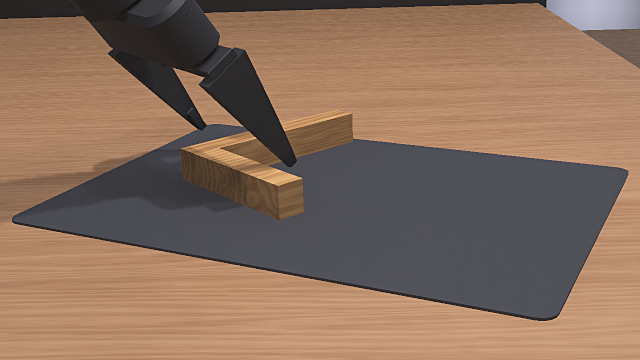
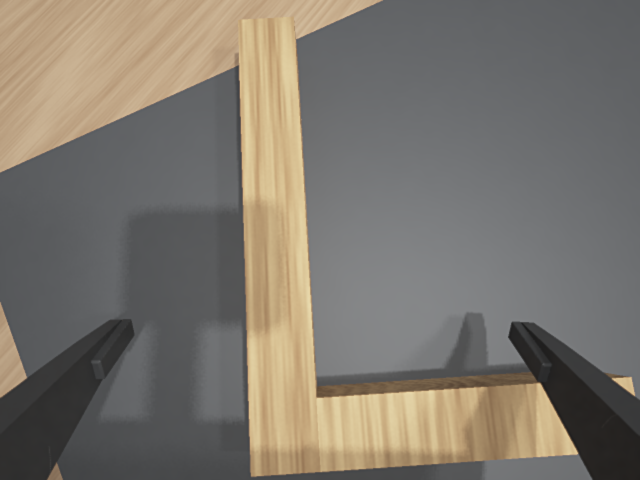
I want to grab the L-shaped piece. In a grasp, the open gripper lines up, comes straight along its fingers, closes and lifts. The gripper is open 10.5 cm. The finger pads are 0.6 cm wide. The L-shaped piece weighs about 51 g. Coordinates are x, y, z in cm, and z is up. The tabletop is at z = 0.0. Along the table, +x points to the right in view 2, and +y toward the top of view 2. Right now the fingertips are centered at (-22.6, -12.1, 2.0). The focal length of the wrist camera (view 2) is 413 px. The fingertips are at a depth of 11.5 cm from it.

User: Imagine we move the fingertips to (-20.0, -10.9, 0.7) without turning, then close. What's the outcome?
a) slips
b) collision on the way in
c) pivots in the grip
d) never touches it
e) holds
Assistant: e

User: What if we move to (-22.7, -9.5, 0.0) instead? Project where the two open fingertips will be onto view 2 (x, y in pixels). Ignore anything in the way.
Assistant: (162, 247) and (471, 249)

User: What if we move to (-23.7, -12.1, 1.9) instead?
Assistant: (95, 326) and (467, 328)

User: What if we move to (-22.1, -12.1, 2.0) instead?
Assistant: (149, 326) and (524, 328)

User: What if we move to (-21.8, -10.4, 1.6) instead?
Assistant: (172, 265) and (523, 267)
